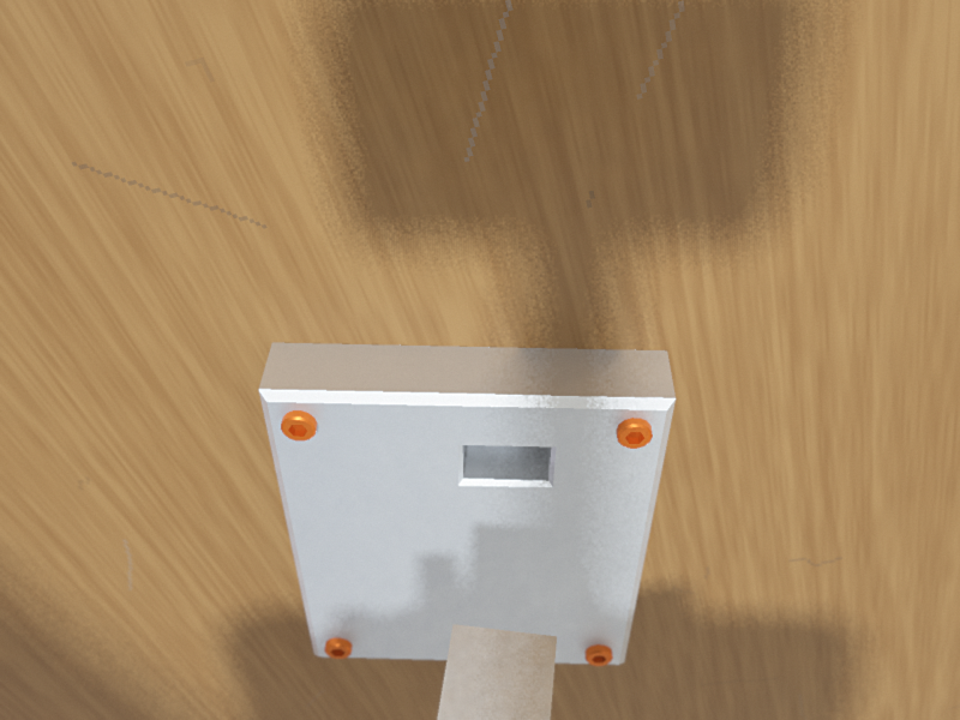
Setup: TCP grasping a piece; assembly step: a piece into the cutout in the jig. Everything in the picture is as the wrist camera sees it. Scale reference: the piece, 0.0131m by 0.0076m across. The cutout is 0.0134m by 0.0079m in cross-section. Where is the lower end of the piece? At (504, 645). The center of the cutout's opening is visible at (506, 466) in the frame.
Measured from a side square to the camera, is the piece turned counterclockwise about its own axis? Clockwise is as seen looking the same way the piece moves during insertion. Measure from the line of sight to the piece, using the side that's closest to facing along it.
Yes
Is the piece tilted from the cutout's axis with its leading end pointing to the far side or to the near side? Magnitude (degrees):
3° to the near side
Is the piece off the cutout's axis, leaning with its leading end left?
No
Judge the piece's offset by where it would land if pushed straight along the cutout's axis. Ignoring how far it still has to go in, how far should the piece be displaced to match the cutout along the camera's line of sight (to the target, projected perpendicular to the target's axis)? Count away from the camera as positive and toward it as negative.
+1.3 mm
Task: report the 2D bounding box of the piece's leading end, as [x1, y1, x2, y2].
[453, 624, 557, 665]
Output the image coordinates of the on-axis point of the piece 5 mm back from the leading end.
(499, 681)
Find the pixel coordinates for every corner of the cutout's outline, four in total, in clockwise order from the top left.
(462, 448), (551, 450), (548, 484), (463, 482)
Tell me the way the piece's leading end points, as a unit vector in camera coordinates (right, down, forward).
[0.13, -0.71, 0.69]
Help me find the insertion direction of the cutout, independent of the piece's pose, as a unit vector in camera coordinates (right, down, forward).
[0.03, -0.67, 0.74]
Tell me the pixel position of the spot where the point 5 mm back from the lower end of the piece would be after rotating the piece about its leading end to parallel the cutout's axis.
(504, 680)
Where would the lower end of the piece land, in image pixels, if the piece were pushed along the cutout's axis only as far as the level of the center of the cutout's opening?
(506, 460)
